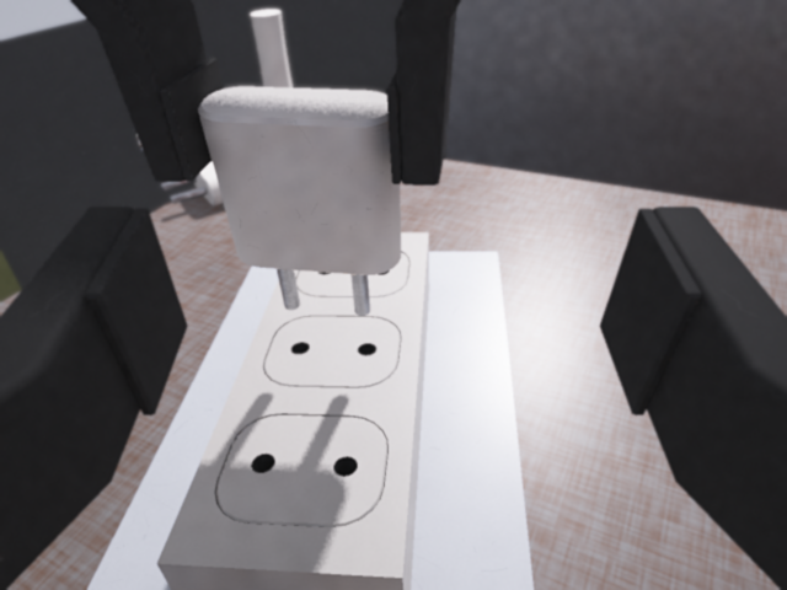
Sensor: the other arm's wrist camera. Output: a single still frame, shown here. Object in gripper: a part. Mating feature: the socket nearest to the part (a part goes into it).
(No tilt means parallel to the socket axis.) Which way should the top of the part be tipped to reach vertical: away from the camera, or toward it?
away

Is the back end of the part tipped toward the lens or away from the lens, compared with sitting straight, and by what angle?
Toward the lens, 7°

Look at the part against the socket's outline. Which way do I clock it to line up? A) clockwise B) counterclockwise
B

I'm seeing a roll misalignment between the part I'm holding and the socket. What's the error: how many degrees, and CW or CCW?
3° CW

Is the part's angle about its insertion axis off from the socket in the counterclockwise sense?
No.
